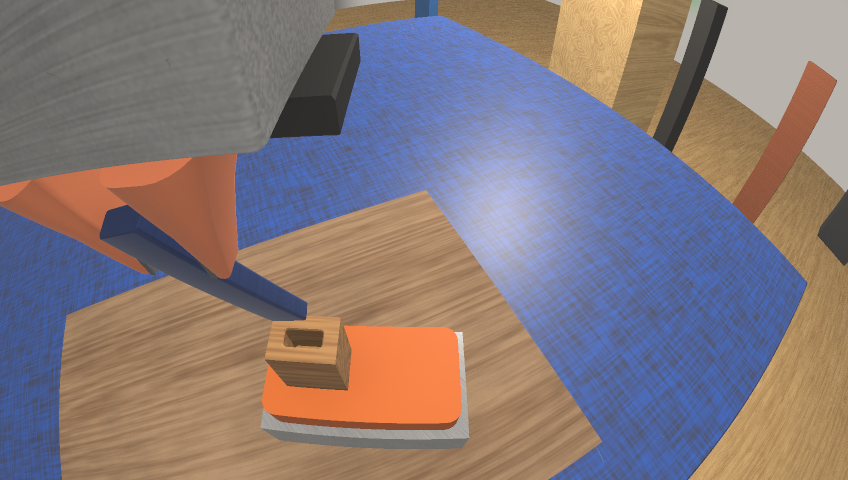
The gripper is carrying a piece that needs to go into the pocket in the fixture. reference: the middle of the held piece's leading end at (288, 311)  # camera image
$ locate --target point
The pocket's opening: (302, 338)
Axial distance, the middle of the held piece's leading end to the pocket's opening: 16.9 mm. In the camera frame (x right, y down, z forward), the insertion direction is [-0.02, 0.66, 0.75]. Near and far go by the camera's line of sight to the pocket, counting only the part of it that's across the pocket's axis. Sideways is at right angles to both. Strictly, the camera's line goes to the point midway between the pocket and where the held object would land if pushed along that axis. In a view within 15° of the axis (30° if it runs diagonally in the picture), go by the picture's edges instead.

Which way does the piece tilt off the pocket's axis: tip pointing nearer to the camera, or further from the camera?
further
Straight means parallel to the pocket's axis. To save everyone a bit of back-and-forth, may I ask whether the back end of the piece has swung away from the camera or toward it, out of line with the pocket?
Toward
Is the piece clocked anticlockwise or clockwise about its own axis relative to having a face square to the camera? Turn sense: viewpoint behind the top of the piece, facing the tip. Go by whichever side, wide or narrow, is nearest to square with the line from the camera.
anticlockwise
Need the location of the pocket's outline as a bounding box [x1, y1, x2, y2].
[282, 328, 323, 348]
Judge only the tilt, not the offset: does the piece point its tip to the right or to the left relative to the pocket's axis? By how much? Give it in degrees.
right, 19°
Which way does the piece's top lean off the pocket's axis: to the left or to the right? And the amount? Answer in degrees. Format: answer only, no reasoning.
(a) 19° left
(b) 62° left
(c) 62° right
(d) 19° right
a
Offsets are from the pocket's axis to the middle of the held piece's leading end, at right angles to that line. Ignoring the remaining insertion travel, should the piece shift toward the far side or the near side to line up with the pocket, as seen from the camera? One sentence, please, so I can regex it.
It should shift toward the near side.
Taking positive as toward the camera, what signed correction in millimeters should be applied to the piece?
+3.7 mm
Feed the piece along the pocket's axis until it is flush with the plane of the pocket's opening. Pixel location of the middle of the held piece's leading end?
(299, 331)
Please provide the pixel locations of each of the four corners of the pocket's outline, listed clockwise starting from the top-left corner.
(285, 328), (323, 330), (320, 348), (282, 345)
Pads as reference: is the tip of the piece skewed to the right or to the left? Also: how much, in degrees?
right, 11°
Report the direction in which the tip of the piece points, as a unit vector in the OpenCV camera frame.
[0.17, 0.39, 0.90]
